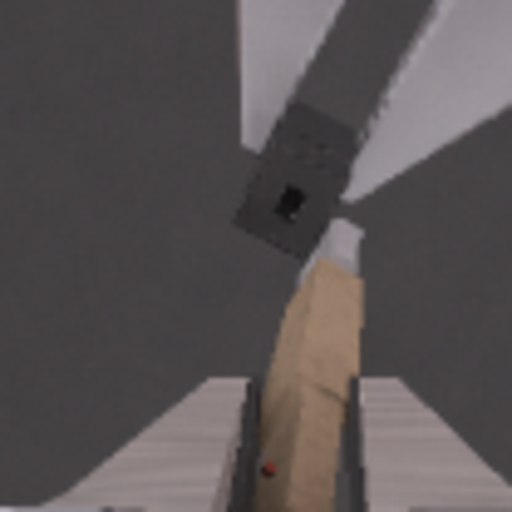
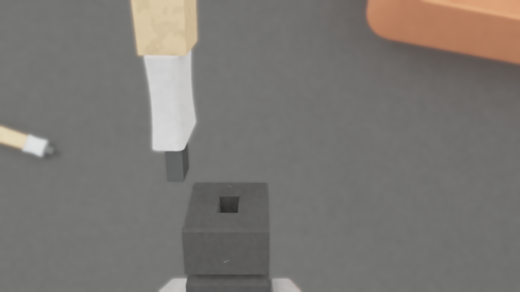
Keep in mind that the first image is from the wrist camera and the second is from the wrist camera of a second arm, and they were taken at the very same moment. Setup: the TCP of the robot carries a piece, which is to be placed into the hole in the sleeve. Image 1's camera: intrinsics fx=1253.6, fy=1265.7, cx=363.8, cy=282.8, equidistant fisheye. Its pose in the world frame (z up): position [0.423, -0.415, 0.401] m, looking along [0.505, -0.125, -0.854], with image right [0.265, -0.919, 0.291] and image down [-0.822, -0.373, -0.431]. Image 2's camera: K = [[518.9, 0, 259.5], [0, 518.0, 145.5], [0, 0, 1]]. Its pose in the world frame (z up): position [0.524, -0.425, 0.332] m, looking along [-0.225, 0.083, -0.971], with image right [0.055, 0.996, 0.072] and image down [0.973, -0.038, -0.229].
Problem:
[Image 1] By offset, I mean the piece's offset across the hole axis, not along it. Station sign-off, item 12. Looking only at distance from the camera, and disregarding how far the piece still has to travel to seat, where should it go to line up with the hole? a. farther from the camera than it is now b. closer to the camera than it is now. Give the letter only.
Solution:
b

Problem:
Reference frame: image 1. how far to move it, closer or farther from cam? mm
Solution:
closer, 2.1 mm

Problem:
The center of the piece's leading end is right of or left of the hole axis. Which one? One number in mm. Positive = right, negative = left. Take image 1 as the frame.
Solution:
6.5

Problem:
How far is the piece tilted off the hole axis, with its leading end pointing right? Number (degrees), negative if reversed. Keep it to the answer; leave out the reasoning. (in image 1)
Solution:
0

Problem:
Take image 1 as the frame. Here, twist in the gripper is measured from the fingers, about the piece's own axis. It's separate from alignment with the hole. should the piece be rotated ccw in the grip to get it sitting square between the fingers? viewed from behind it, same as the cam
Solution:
yes

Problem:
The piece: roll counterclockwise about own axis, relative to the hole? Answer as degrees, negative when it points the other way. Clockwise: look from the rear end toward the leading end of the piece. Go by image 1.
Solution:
-3
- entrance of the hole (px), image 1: [290, 203]
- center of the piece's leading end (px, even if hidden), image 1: [332, 239]
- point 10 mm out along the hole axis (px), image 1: [283, 229]
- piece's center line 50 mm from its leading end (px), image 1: [303, 426]
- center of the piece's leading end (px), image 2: [178, 175]
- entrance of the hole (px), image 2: [228, 203]
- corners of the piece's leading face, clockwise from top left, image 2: [173, 168], [189, 168], [183, 182], [167, 182]
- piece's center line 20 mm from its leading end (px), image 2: [167, 31]
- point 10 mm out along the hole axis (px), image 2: [226, 139]
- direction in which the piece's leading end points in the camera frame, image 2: [0.00, 0.91, 0.41]
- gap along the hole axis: 4.5 mm
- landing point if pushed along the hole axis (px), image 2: [180, 203]
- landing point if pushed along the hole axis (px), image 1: [334, 227]

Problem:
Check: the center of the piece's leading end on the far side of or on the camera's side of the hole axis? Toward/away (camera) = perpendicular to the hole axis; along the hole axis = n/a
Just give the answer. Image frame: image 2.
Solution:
far side

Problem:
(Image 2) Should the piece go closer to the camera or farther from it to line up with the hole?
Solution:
Closer
